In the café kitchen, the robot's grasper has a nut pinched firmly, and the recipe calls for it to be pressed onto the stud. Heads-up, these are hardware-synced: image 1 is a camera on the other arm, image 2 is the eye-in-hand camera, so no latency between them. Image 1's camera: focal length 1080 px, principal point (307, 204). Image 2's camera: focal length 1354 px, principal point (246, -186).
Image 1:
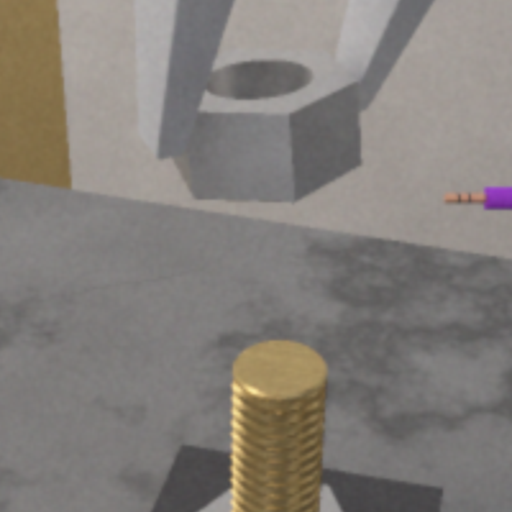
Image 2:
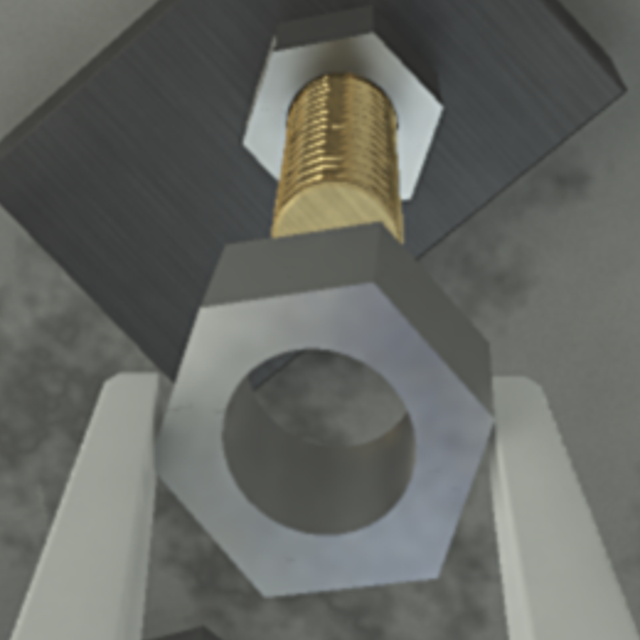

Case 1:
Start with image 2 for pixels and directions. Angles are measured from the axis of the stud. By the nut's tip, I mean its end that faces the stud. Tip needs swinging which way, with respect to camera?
Toward the camera.
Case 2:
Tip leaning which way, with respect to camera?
Away from the camera.
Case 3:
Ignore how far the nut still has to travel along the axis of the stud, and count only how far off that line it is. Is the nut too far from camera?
No
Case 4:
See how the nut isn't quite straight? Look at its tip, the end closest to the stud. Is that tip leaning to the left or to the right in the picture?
Right
